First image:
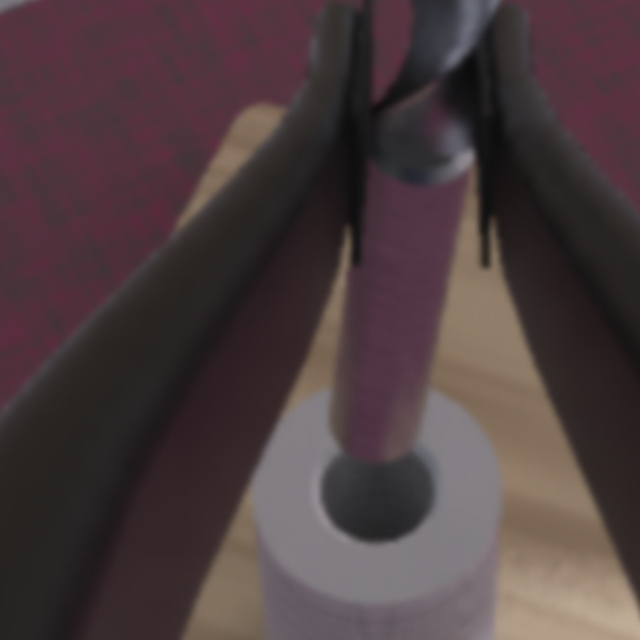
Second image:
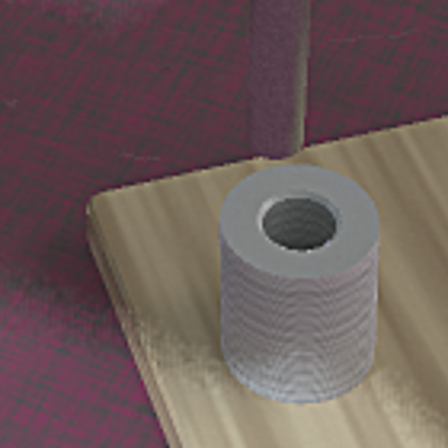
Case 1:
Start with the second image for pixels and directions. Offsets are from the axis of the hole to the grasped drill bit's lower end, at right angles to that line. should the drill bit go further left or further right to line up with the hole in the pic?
further right
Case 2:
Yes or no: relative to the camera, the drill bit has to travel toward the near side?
No
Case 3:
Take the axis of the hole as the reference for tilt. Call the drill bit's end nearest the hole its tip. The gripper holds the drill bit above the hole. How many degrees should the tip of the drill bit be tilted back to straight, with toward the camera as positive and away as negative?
+6°
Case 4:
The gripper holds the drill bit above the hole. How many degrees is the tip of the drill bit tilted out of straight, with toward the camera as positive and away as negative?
-6°
